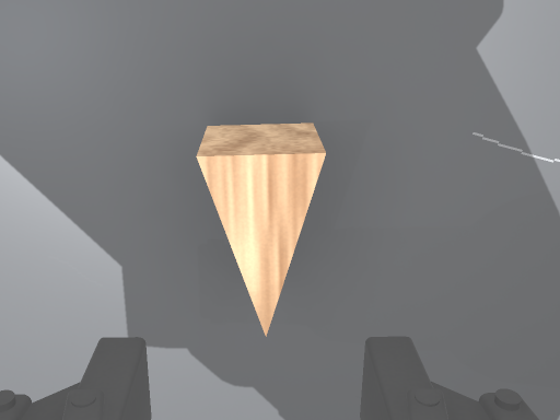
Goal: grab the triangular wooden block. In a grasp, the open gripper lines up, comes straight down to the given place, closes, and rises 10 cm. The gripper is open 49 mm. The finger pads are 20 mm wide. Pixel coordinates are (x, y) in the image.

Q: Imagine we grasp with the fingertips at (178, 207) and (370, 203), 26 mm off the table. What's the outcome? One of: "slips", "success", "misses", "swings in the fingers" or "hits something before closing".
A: success
